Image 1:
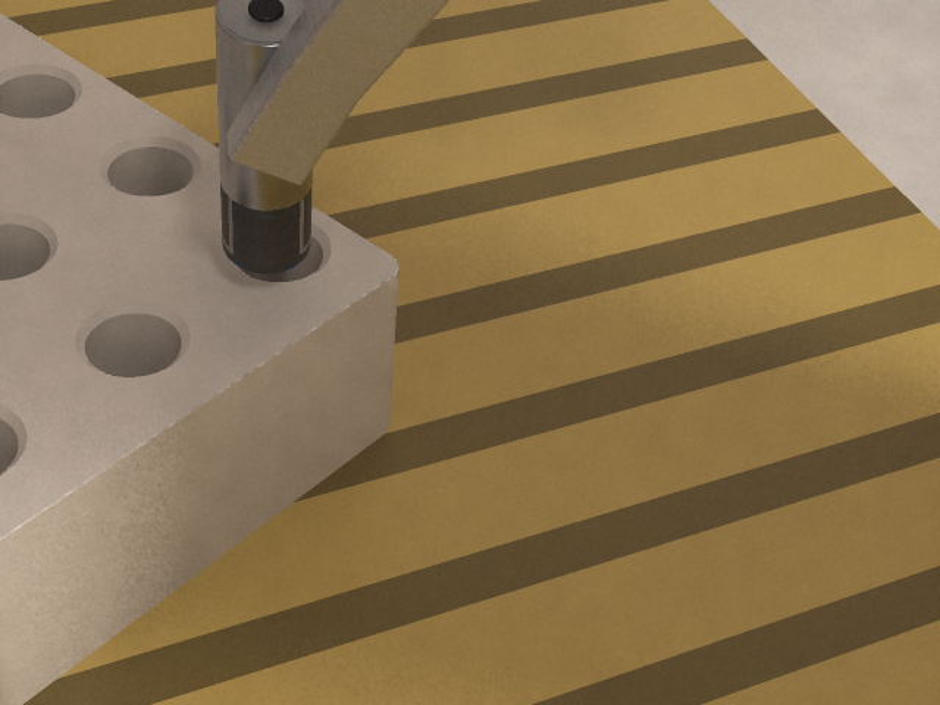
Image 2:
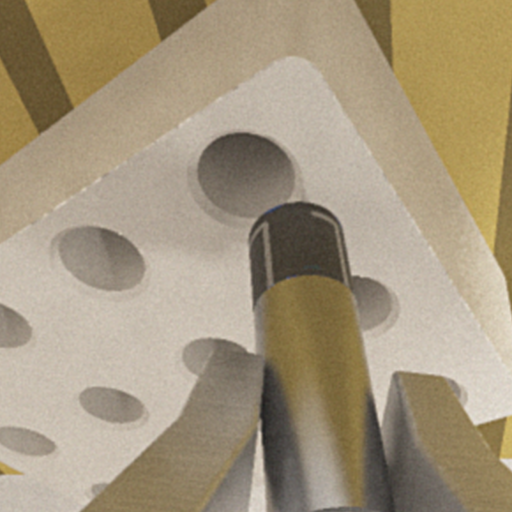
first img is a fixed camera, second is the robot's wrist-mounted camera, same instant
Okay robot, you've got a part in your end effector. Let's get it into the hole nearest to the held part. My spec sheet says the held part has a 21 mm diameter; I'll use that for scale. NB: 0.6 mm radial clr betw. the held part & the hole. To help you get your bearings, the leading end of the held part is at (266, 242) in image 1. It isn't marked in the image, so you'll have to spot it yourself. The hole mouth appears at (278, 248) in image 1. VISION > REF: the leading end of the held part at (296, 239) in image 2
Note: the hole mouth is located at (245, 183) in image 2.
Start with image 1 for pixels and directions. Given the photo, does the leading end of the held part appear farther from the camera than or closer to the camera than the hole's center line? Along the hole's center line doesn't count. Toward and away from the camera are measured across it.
Closer

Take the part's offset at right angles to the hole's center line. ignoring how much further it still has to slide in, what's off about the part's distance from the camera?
it's too close

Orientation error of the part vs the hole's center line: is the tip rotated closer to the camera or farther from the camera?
Farther

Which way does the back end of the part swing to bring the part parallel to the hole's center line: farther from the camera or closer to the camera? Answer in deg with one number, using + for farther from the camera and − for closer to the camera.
8

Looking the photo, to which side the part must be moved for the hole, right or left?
Right
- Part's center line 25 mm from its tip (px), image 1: (266, 167)
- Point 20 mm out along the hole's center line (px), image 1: (278, 183)
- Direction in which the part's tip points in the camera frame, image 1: [-0.09, 0.63, 0.77]
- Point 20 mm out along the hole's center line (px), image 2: (235, 243)
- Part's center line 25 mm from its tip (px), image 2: (306, 325)
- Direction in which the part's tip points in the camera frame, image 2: [-0.08, -0.83, 0.55]
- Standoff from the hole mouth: 12.2 mm
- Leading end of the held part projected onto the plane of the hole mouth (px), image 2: (299, 204)
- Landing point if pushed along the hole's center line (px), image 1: (267, 281)
